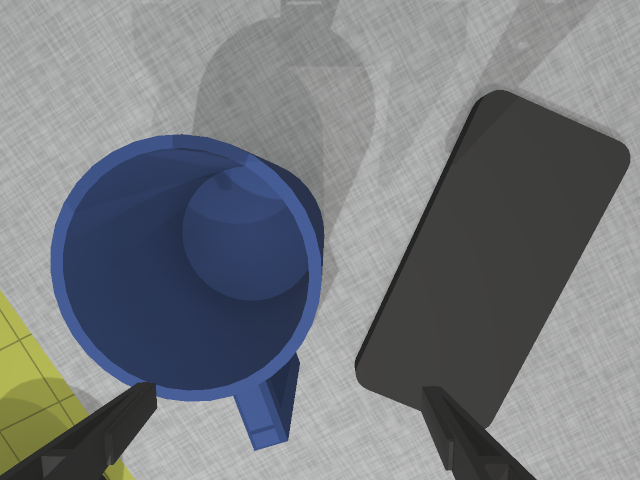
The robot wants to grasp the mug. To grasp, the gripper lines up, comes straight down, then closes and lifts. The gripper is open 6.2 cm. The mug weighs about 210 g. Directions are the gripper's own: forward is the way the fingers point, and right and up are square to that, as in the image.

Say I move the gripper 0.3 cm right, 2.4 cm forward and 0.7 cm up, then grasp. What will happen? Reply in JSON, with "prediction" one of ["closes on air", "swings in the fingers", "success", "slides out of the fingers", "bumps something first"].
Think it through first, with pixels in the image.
Open fingertips: (201, 329) and (411, 331)
Their height above the table: 8.4 cm
Way in: clear.
The fingers overlap it by 0.6 cm from their tips.
Width at the pads: 0.6 cm
Once gripped, the pads press on it head-on.
Weight: about 210 g
Center of mass: (237, 260), 3.1 cm horizontally from the middle of where it's gripped
The pads can hold that.
Answer: {"prediction": "success"}

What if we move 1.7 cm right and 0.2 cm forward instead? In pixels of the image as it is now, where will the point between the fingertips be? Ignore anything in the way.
(358, 393)
